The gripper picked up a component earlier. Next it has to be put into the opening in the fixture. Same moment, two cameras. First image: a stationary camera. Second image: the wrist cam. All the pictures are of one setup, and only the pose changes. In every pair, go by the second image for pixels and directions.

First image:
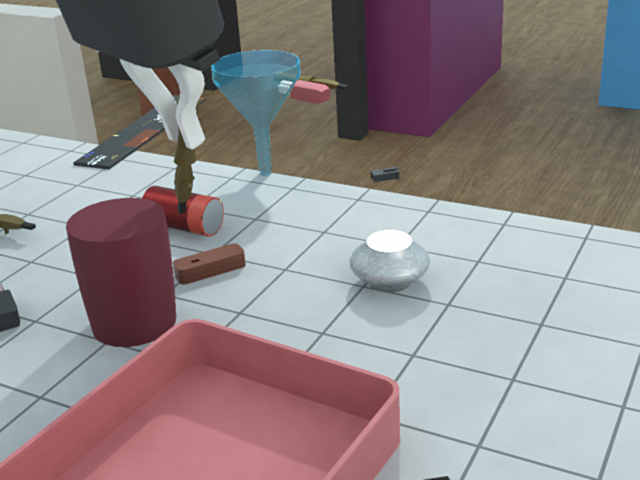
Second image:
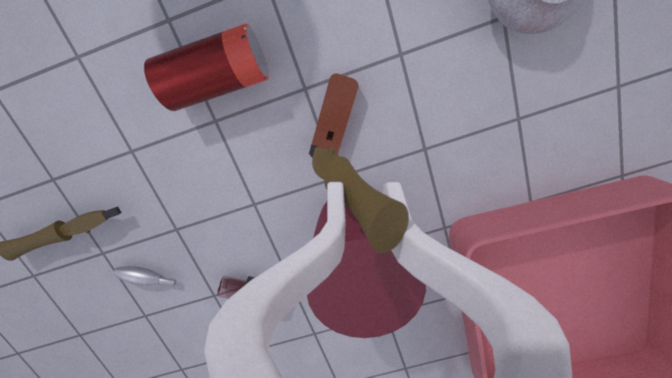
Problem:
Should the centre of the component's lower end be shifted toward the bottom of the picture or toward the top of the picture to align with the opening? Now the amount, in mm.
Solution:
0.1 mm down

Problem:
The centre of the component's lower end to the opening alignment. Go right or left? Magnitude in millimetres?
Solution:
7.1 mm right

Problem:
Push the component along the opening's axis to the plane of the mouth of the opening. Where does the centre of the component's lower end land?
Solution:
(316, 135)

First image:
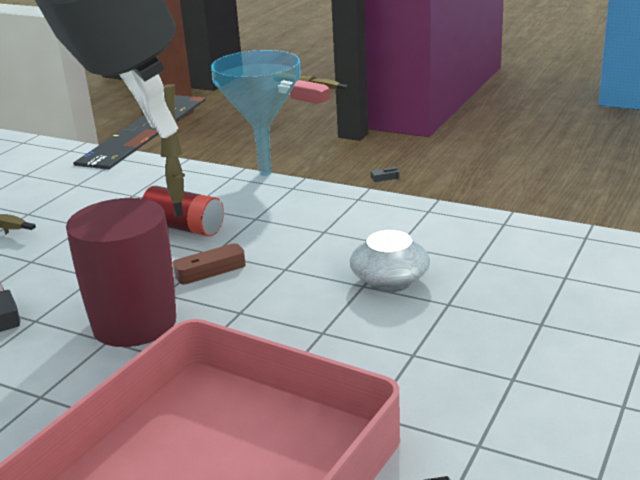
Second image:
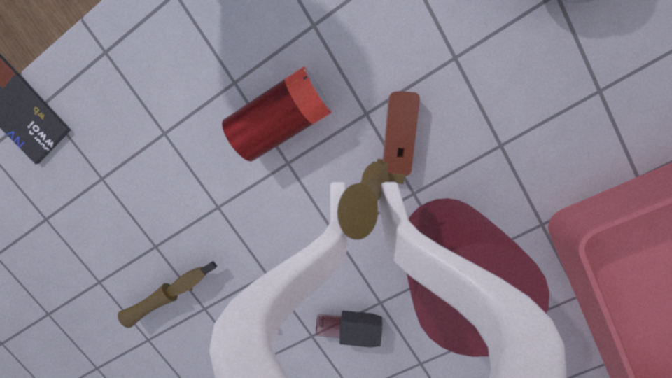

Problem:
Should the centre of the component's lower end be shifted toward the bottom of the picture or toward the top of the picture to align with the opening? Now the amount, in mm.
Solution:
2.4 mm up

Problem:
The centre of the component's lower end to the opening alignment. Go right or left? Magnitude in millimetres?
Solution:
10.2 mm right

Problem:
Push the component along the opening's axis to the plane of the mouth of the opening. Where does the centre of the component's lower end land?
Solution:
(380, 156)

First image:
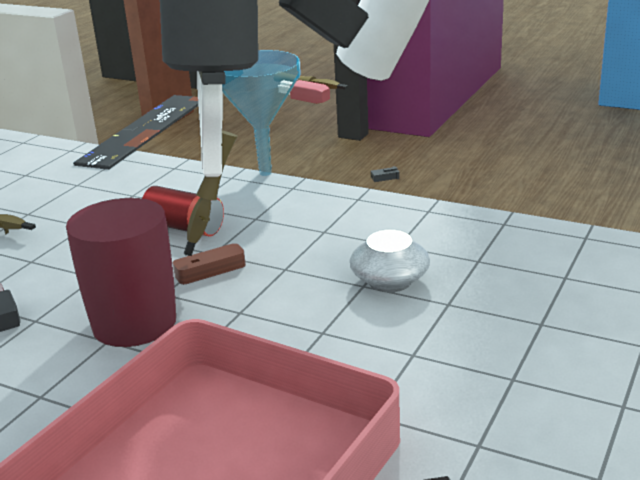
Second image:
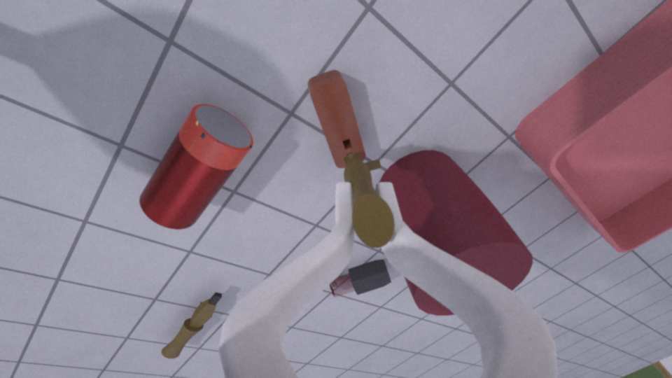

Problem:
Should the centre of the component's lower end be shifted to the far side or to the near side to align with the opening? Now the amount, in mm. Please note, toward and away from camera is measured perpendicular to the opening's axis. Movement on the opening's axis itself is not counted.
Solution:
3.9 mm to the near side

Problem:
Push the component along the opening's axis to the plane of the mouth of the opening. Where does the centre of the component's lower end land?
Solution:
(348, 151)

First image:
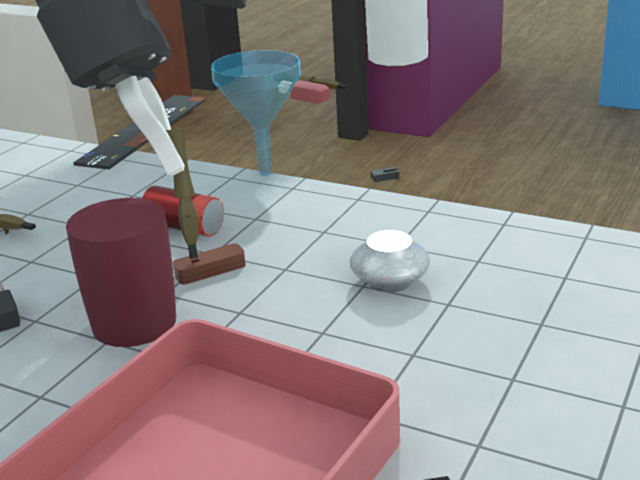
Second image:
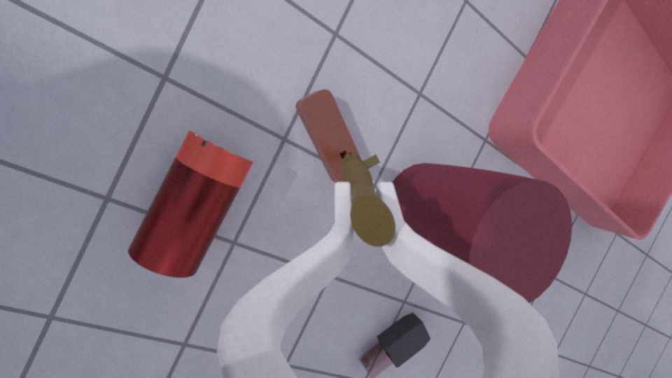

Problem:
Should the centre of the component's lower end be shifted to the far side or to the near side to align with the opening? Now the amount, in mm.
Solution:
1.6 mm to the near side

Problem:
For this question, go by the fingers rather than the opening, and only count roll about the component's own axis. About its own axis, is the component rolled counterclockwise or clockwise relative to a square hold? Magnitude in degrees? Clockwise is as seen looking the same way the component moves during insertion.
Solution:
29° counterclockwise

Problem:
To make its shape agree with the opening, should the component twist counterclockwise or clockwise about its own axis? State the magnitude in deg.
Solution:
3° clockwise

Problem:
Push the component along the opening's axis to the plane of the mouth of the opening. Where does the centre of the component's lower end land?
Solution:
(348, 156)

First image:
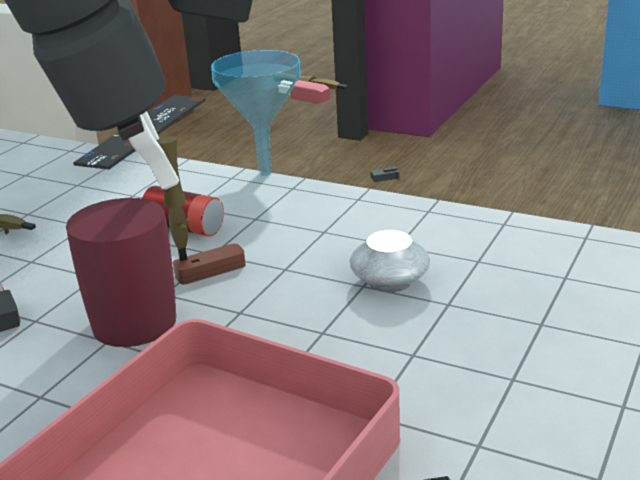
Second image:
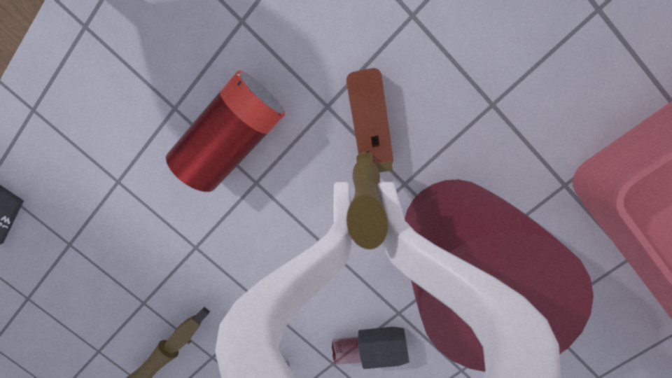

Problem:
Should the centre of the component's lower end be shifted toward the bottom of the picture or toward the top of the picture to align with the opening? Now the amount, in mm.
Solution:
6.5 mm up

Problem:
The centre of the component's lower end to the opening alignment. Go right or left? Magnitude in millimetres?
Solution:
4.0 mm right

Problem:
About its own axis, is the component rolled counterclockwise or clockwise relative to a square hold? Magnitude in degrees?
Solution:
10° counterclockwise

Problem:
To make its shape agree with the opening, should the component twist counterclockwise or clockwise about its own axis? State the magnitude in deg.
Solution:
1° counterclockwise

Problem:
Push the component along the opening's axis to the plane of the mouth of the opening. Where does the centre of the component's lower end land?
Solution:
(365, 156)
